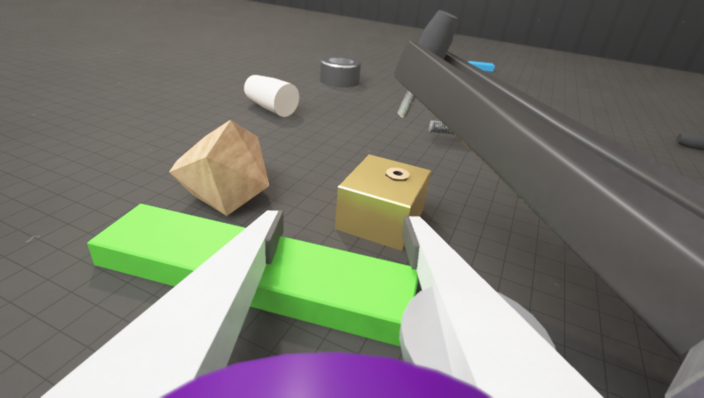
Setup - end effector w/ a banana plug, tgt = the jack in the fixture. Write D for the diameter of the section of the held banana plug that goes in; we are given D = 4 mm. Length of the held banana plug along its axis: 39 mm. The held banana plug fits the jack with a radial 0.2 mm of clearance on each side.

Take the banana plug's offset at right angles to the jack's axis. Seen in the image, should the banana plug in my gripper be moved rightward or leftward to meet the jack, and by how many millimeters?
Rightward, 2.2 mm

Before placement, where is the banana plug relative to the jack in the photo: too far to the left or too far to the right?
It's too far to the left.

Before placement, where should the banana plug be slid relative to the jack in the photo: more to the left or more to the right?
It should be slid more to the right.

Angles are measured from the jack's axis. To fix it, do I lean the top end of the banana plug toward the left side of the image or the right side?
Left side

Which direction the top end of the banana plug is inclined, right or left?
It is inclined to the right.

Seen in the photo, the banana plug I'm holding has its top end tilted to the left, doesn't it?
No
